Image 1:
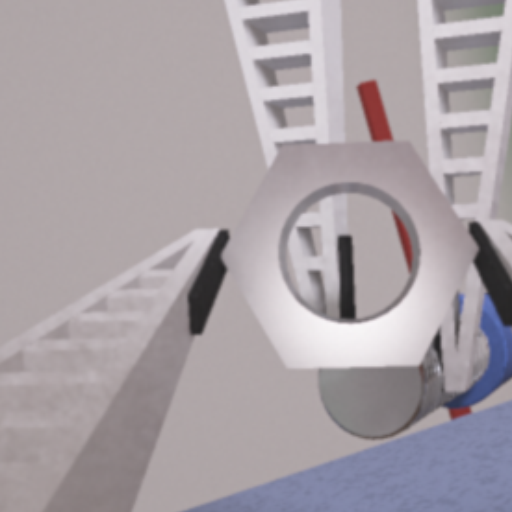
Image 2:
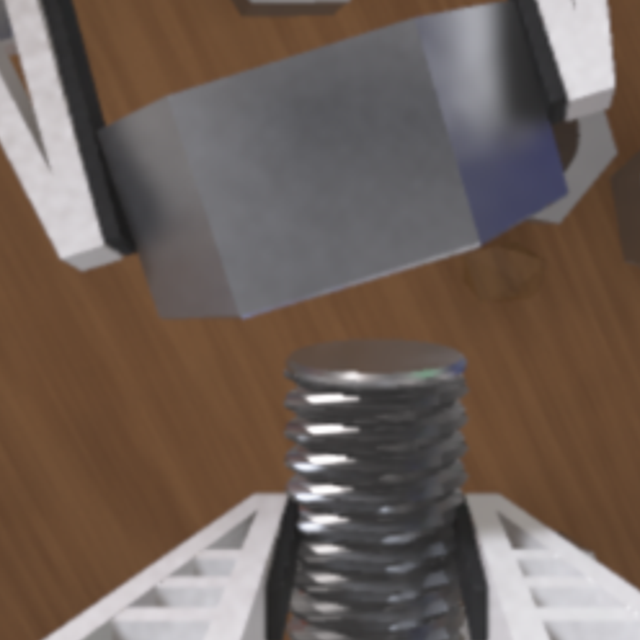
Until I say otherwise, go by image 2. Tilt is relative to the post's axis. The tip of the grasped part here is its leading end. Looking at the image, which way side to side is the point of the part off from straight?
Right
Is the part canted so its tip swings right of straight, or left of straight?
Right
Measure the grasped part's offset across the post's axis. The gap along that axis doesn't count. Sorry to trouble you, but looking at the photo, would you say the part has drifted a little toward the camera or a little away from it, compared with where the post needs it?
toward
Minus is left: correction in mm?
1 mm
